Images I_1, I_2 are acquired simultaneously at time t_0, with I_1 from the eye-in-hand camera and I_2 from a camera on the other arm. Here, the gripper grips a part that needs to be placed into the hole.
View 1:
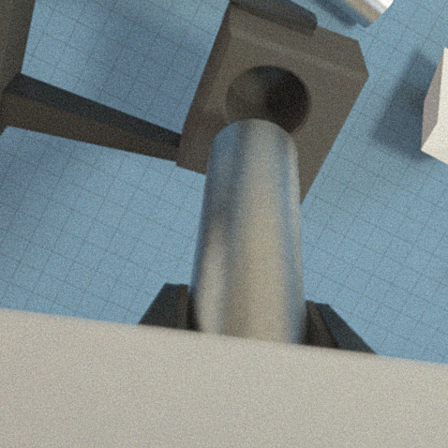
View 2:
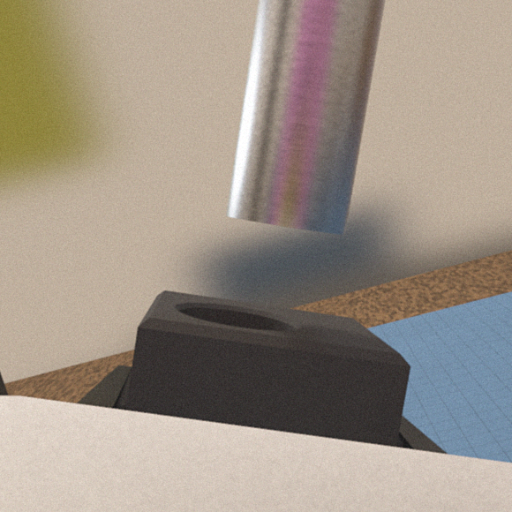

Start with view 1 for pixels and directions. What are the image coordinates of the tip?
(253, 158)

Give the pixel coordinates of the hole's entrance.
(266, 105)

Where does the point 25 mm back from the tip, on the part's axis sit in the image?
(250, 219)

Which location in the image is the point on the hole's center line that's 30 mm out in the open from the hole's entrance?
(268, 168)

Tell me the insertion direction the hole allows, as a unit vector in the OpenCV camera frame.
[0.03, -0.57, 0.82]

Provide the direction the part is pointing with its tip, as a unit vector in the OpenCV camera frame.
[0.05, -0.57, 0.82]

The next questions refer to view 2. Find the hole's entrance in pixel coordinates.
(238, 315)

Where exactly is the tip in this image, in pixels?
(285, 224)

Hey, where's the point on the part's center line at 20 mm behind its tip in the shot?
(303, 114)

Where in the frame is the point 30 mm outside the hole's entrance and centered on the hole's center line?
(263, 154)

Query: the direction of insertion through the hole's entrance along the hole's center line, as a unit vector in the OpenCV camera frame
[-0.15, 0.99, 0.08]

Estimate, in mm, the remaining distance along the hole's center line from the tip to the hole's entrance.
18.0 mm

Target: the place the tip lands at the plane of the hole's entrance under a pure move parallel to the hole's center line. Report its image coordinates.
(269, 321)

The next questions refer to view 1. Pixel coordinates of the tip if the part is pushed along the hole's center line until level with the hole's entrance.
(253, 121)

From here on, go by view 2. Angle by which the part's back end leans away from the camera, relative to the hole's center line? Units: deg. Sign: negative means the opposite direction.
-1

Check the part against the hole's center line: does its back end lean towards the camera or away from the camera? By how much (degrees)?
1 deg towards

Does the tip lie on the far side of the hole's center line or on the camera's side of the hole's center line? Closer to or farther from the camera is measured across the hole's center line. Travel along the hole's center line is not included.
camera's side

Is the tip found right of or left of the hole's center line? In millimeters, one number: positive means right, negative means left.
+5.9

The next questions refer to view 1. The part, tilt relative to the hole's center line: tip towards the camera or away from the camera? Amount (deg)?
1 deg away

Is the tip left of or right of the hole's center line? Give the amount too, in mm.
3.6 mm left

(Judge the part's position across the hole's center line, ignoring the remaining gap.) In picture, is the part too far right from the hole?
No
